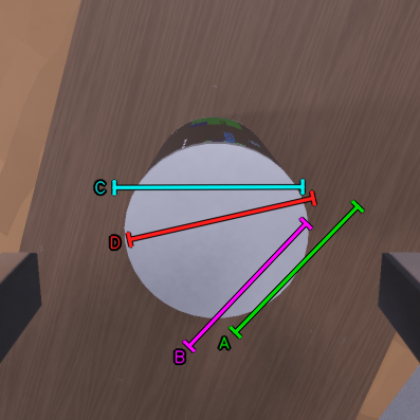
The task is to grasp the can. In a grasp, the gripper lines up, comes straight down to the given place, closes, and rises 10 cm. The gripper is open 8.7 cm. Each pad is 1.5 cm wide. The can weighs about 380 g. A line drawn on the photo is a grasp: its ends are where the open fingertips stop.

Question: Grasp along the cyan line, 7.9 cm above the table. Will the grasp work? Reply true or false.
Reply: true
